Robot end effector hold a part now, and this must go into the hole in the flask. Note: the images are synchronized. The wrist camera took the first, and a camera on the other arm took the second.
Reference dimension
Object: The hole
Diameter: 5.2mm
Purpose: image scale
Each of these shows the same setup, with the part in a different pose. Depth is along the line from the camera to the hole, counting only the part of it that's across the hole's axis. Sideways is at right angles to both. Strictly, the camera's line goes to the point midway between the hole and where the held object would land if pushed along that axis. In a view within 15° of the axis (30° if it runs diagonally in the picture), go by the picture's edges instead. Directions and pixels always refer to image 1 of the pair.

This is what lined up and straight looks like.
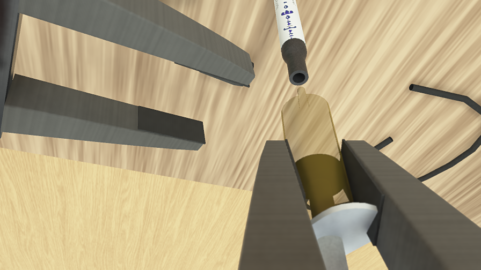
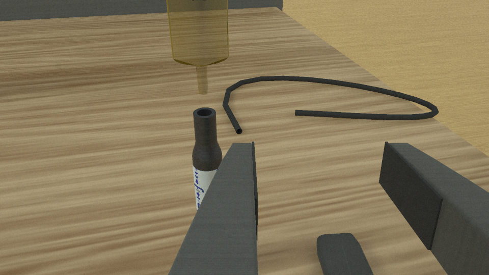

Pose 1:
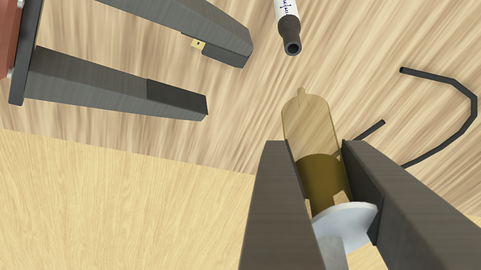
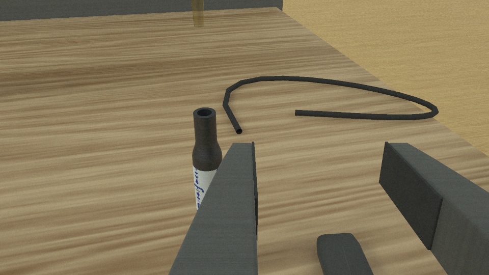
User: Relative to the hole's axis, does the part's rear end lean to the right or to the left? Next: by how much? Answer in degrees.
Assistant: 0°

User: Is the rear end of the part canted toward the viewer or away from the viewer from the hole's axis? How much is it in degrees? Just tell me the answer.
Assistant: 0°

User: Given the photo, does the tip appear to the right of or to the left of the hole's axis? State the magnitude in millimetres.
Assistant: 0.0 mm

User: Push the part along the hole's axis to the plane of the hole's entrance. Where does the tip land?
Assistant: [293, 48]

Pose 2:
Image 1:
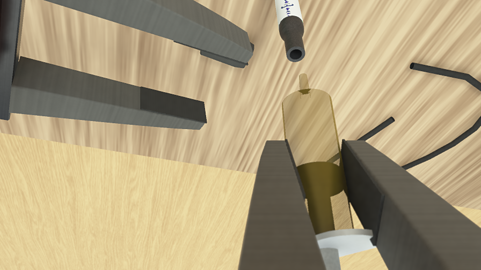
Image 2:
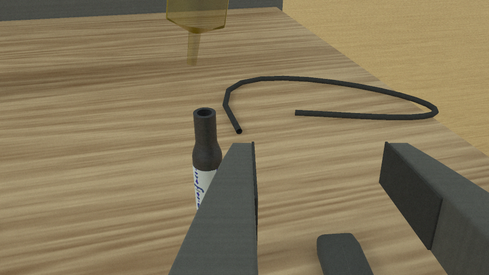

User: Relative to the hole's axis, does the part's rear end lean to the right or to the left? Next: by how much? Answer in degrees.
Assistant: Left, 2°

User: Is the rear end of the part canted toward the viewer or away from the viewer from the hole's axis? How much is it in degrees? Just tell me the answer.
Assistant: Away, 11°

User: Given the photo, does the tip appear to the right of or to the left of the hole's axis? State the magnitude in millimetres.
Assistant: Right, 1.2 mm

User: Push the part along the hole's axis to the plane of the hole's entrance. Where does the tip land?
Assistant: [297, 48]

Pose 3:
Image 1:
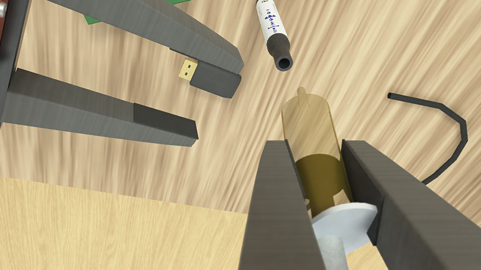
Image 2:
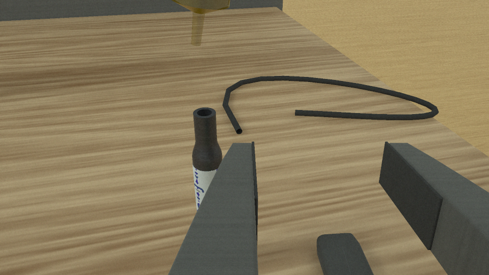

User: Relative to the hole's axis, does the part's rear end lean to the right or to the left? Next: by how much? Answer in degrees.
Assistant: Left, 6°

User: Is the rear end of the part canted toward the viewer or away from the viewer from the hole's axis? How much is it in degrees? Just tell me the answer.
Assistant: Away, 7°

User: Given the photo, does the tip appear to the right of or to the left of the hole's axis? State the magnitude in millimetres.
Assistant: Right, 3.0 mm

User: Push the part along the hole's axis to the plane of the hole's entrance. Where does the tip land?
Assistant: [291, 63]

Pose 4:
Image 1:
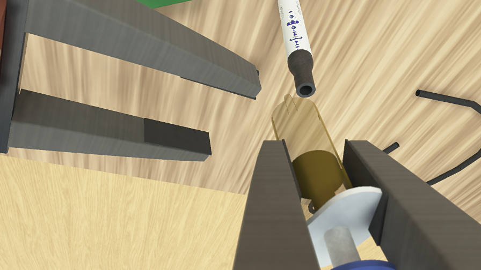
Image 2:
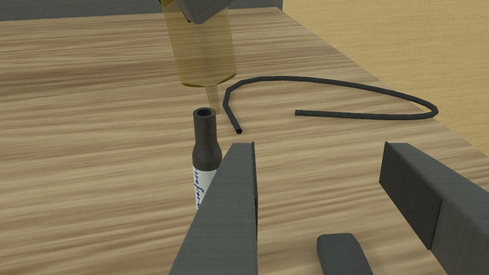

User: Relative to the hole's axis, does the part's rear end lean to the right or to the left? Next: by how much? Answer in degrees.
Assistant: Right, 7°

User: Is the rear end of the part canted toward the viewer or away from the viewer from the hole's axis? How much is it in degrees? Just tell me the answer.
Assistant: Toward, 5°

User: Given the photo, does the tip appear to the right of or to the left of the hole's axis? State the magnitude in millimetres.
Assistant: Left, 7.6 mm

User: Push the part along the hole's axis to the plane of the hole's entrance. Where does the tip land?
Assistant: [286, 92]

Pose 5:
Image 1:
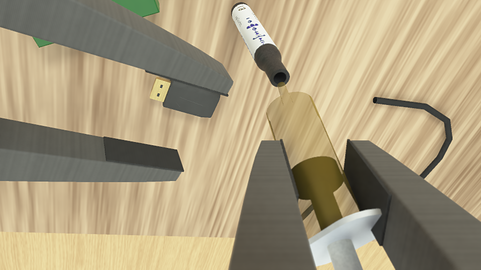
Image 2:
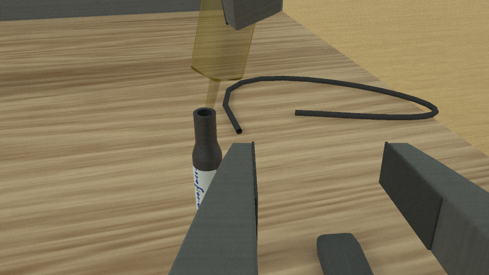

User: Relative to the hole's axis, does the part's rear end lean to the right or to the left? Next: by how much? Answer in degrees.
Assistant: Left, 7°

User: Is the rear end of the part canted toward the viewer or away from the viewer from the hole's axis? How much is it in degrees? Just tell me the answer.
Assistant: Away, 13°

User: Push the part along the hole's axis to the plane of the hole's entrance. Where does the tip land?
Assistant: [280, 82]
